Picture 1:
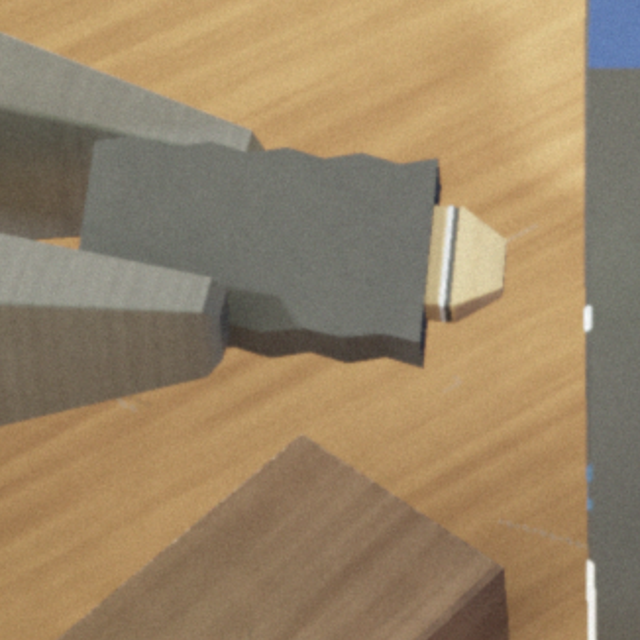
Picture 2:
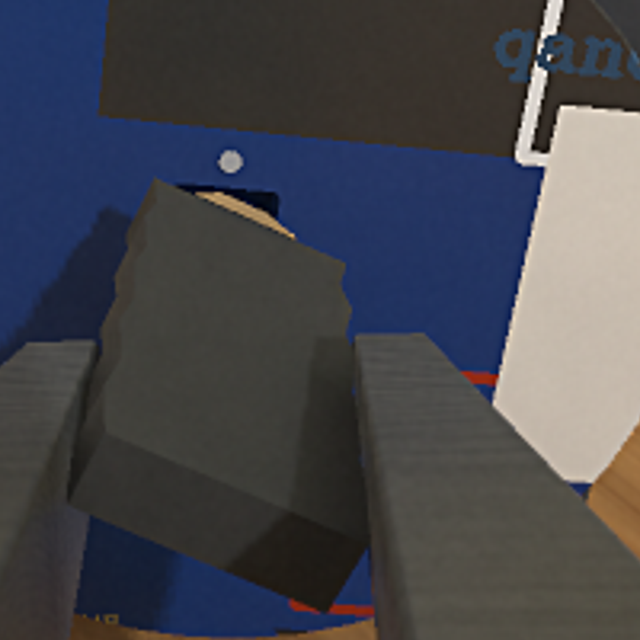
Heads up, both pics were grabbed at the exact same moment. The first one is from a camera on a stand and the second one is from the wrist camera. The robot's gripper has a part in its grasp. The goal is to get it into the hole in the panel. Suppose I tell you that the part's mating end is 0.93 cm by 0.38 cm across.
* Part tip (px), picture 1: (504,268)
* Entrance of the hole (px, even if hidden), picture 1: (594,297)
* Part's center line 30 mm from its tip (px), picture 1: (144,243)
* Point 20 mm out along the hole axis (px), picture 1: (359,298)
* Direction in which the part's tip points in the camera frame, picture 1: [0.99, 0.06, 0.08]
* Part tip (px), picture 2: (238,211)
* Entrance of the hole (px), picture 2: (223,210)
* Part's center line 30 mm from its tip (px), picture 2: (222,462)
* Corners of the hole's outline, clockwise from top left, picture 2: (172,182), (281,192), (274,237), (166,227)
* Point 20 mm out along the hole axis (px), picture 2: (226,350)
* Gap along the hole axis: 7.4 mm
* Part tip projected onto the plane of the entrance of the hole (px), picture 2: (236,168)
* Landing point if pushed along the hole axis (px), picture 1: (592,267)
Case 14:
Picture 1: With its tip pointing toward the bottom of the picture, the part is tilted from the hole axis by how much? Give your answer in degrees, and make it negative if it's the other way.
4
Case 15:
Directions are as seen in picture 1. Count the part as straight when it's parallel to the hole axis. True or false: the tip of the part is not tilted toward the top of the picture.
True
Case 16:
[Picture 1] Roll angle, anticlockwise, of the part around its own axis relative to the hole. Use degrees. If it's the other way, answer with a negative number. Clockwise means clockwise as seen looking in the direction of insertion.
-18
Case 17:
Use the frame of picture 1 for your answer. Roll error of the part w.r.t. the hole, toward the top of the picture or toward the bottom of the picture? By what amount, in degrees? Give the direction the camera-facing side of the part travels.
Down, 18 degrees
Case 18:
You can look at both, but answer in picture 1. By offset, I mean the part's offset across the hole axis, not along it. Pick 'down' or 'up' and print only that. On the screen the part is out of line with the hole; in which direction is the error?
up
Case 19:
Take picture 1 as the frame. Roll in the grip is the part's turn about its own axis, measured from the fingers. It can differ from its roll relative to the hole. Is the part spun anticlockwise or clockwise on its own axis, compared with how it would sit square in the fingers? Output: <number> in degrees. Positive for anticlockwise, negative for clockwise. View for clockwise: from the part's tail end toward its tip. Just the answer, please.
-28
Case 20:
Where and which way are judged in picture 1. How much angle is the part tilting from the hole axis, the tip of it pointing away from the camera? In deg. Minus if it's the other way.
-1
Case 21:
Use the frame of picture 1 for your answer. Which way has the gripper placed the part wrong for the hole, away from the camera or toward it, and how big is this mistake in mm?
Toward the camera, 3.7 mm.
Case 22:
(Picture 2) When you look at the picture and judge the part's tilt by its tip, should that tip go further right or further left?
The tip should go further left.
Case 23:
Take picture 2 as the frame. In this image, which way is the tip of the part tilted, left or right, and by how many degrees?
Right, 3 degrees
